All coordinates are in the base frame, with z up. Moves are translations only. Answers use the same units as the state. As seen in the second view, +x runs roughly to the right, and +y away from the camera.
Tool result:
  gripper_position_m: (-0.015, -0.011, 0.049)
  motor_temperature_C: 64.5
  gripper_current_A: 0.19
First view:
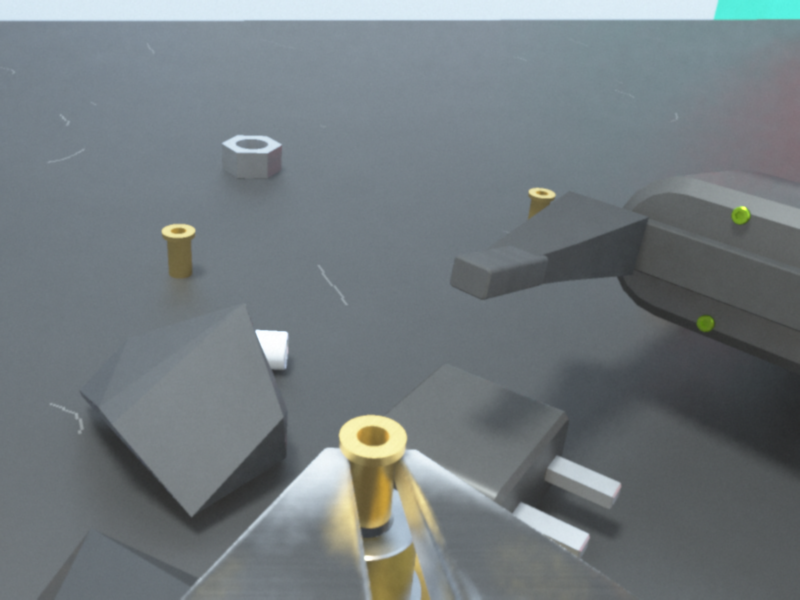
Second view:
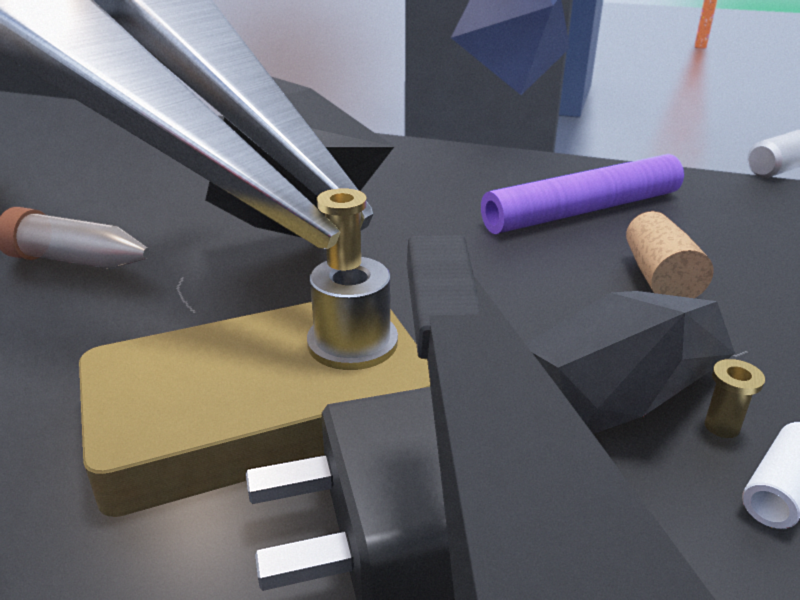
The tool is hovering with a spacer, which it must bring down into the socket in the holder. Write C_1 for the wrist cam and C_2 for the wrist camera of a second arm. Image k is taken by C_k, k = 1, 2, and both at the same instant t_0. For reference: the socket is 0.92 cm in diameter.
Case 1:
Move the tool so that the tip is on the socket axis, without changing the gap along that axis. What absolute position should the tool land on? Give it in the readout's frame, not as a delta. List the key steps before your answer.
Now at (-0.015, -0.011, 0.049)
Move by (0.001, -0.001, 0.000)
x: -0.015 + 0.001 = -0.014
y: -0.011 - 0.001 = -0.012
z: 0.049 + 0.000 = 0.049
So: (-0.014, -0.012, 0.049)
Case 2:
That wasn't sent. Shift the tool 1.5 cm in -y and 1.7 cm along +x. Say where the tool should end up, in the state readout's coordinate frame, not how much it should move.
(0.002, -0.026, 0.049)
